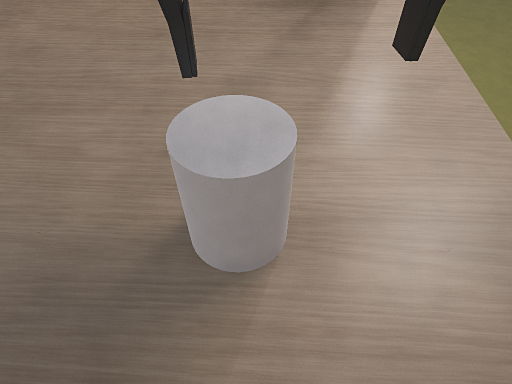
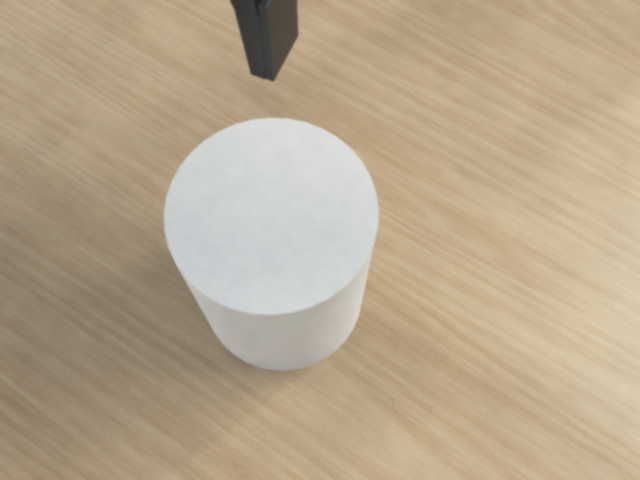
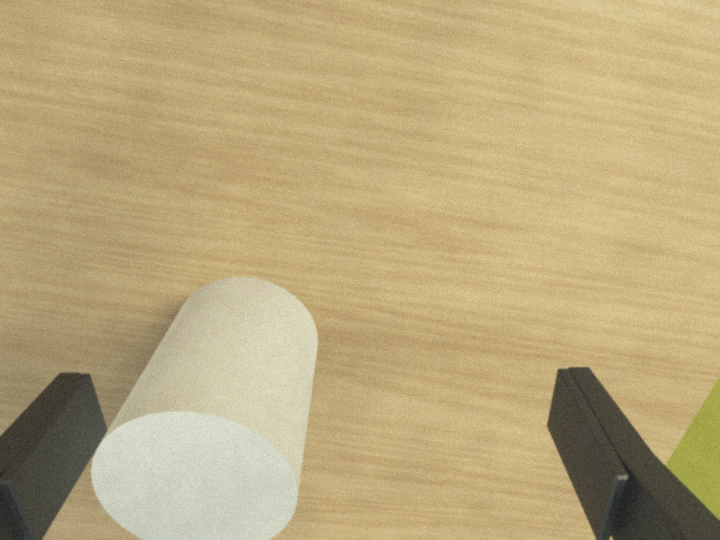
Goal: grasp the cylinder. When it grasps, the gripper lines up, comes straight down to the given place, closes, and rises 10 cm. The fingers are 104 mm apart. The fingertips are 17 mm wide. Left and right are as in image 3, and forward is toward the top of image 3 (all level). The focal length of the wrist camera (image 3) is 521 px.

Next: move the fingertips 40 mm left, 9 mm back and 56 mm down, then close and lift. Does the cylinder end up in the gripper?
No.

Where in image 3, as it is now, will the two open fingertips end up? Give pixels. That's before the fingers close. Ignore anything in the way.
[62, 309] and [371, 305]

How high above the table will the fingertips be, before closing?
27 mm
